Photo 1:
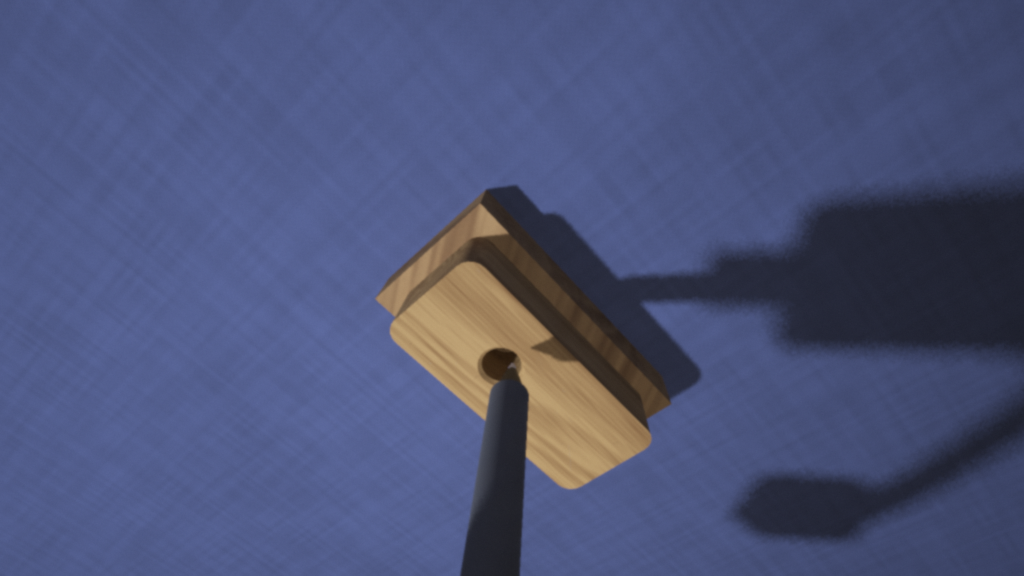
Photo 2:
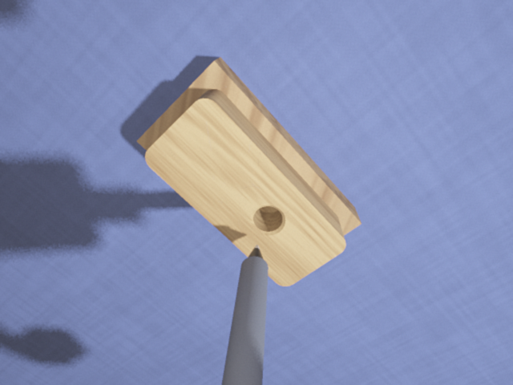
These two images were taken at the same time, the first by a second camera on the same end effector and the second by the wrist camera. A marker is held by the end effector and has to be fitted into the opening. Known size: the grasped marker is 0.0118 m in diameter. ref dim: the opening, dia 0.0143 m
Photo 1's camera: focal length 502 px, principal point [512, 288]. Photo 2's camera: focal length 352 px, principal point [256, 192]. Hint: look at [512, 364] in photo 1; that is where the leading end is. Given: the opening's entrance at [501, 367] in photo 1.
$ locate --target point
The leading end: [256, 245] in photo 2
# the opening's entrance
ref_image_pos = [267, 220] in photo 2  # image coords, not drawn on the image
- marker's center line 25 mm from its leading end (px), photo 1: [507, 415]
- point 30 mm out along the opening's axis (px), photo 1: [492, 424]
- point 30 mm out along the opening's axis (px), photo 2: [265, 258]
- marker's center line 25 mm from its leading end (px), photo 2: [253, 281]
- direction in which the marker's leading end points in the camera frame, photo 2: [0.06, -0.44, 0.90]
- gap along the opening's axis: 9.8 mm
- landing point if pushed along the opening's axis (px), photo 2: [258, 234]
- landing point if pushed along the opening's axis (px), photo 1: [514, 348]
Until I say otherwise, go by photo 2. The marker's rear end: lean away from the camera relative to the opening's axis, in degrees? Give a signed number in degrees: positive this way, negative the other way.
0
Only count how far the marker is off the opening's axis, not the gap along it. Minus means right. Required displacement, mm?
-4.2 mm
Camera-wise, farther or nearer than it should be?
Farther
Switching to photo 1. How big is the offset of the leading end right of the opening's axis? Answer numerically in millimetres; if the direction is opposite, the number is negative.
3.8
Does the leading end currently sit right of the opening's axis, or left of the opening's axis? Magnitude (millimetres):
3.8 mm right
